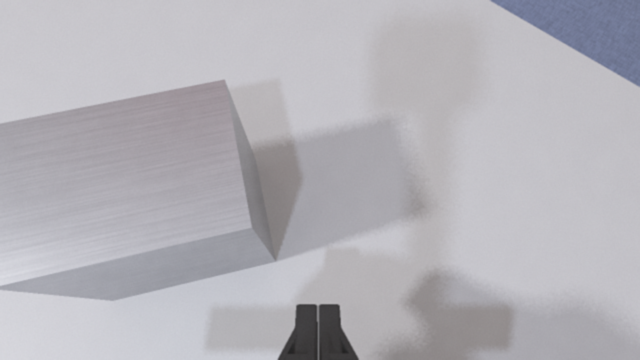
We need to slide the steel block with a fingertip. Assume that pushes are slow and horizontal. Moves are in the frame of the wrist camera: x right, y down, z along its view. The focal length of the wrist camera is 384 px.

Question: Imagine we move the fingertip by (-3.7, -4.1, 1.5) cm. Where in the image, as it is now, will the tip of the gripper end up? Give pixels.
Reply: (226, 204)

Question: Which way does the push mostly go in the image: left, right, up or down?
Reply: up

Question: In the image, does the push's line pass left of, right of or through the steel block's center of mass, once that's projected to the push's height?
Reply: Right of it

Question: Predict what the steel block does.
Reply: It slides, and turns counterclockwise by about 20° (seen from above).
